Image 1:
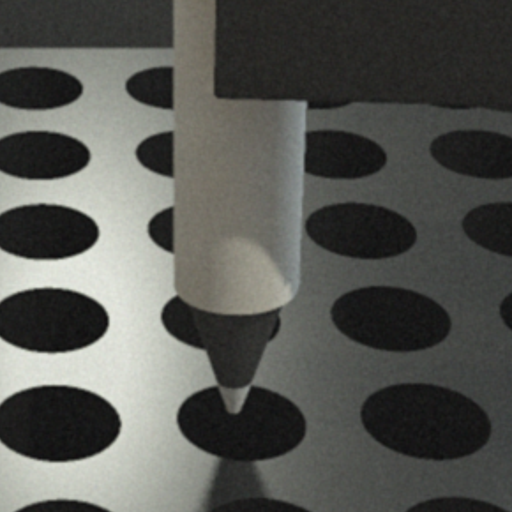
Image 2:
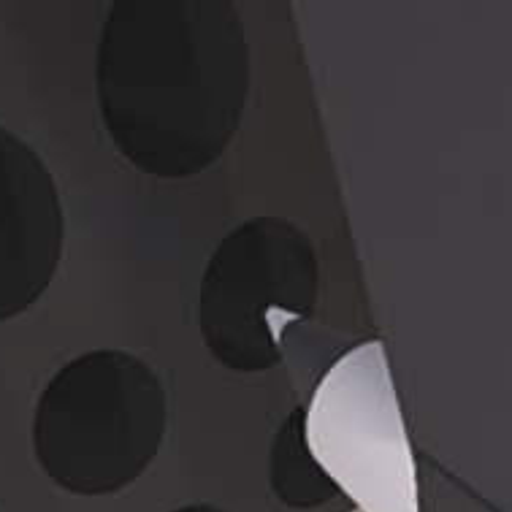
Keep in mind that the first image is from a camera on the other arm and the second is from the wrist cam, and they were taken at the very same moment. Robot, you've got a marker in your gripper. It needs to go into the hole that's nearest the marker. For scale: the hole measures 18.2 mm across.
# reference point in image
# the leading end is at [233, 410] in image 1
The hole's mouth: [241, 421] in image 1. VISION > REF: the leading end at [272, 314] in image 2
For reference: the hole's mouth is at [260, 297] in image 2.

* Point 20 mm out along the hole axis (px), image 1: [253, 301]
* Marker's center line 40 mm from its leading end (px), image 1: [238, 145]
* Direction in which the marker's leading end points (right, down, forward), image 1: [0.05, 0.85, 0.53]
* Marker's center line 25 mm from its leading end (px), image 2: [389, 433]
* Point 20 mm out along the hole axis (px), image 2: [360, 377]
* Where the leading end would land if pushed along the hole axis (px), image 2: [263, 306]
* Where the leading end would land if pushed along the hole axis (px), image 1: [232, 421]
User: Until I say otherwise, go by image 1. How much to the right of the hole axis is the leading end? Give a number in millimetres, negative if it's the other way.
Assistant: -1.2
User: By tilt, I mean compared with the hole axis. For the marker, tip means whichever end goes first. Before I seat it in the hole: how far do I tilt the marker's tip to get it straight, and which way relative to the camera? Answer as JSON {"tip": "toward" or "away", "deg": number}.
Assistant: {"tip": "away", "deg": 3.7}
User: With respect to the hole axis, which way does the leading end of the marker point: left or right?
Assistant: Right
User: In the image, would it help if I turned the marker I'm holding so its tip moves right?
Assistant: No
